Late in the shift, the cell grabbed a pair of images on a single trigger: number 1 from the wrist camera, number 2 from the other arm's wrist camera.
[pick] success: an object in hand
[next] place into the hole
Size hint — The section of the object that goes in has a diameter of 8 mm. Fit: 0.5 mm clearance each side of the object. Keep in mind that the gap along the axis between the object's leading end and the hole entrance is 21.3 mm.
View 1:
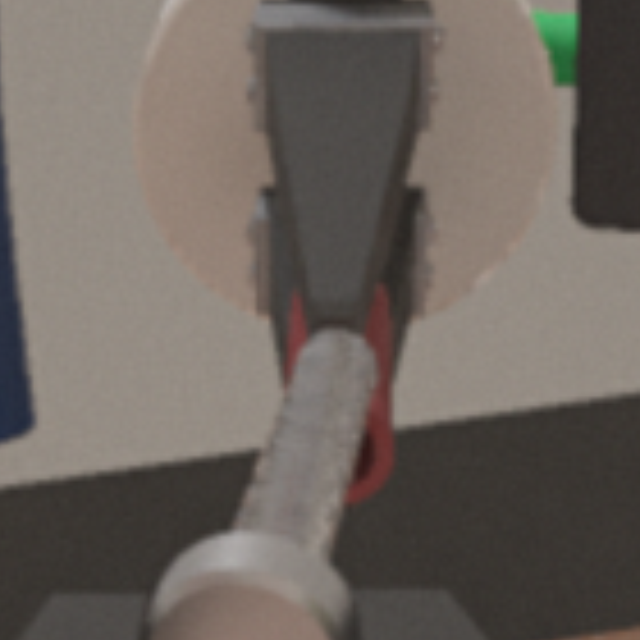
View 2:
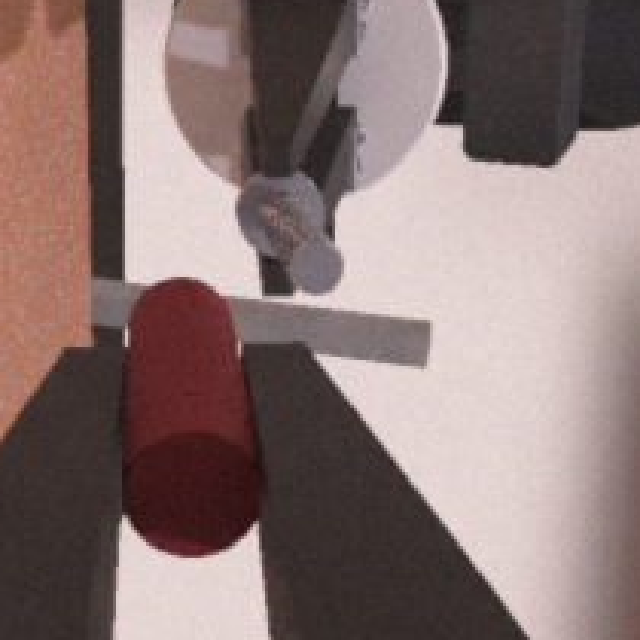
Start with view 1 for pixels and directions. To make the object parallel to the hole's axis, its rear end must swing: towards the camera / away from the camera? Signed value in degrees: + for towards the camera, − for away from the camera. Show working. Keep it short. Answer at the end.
If it were straight, the object would be seen about 23° from end-on
It's seen about 24° from end-on
Its rear end leans 24 - 23 = 1° away from the camera, so its tip points towards the camera
=> +1
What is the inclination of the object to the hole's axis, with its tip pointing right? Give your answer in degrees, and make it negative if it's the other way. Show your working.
Tip at (337, 367)
50 mm back along its center line: (254, 626)
If it were straight, that would be at (329, 627)
The difference has a component of 75.1 px left
At about 13.54 px/mm, that's 75.1 / 13.54 = 5.5 mm
Its rear end leans asin(5.5 / 50) = 6° that way, so its tip points right
=> +6
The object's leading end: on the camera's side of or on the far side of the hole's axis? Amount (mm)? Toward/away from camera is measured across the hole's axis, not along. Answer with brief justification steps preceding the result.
View 1: tip at (337, 367), hole at (336, 452)
View 2: tip at (317, 268), hole at (180, 327)
Let g be the gap along the axis, d the offset away from view 1's camera, and s the offset to the right in view 1
s ≈ -0.1 mm
In view 1 it looks -8.3 mm out along the axis: 0.42 g + 0.91 d = -8.3
In view 2 it looks 19.0 mm across the axis (right is positive): -1.0 d + 0.02 s = 19.0
Solving: g = 21.4 mm, d = -19.0 mm
=> camera's side, 19.0 mm
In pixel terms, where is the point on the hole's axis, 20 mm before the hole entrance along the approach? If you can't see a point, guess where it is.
(333, 536)
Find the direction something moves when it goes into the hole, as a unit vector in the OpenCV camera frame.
[0.06, -0.47, 0.88]
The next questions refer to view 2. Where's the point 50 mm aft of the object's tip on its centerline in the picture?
(280, 213)
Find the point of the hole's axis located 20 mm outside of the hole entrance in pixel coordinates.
(177, 277)
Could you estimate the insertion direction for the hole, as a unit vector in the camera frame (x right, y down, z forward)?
[0.00, 0.33, -0.94]
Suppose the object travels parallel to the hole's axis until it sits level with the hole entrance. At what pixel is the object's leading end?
(338, 320)
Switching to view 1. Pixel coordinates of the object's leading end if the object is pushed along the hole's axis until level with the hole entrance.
(339, 289)
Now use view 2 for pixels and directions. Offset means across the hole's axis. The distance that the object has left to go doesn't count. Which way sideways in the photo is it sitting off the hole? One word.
right
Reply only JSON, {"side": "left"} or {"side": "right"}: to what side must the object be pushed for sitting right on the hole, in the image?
{"side": "left"}
